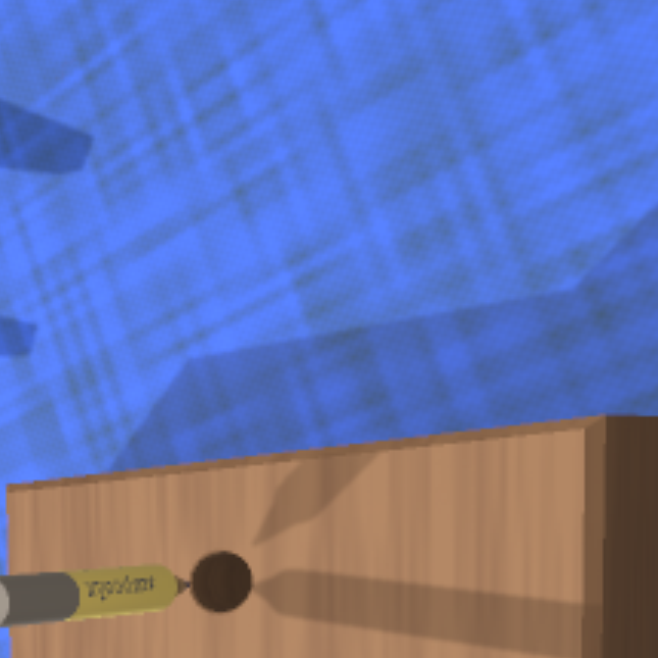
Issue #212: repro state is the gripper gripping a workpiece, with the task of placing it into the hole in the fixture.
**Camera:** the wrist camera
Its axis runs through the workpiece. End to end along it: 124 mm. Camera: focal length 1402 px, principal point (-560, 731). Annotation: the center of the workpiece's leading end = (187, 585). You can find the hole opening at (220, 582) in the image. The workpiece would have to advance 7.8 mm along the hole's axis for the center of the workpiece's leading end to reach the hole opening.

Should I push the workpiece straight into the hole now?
Yes. It's lined up and straight, so push it straight in.
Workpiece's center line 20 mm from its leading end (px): (108, 592)
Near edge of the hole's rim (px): (251, 579)
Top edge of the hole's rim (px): (218, 551)
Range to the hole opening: 24.9 cm
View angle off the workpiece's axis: 30.6 deg
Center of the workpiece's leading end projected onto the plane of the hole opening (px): (216, 582)
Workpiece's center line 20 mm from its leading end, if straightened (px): (108, 592)
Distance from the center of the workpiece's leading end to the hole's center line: 0.6 mm
